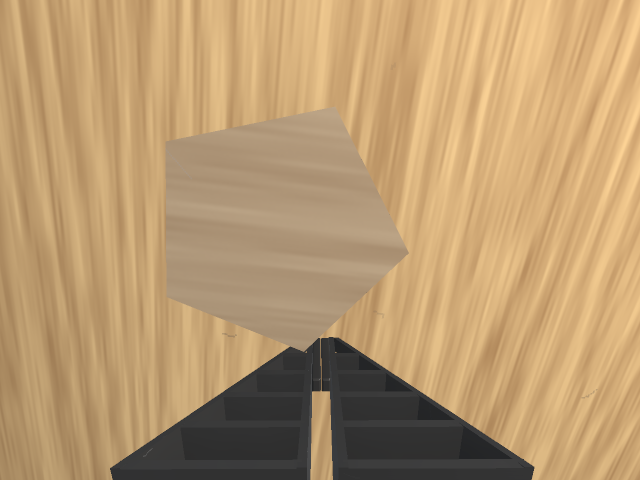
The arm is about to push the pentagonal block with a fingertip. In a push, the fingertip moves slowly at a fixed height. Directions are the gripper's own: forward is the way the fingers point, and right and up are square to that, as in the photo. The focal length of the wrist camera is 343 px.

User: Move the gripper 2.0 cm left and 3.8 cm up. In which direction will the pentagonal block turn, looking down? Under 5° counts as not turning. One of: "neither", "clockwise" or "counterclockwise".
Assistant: clockwise
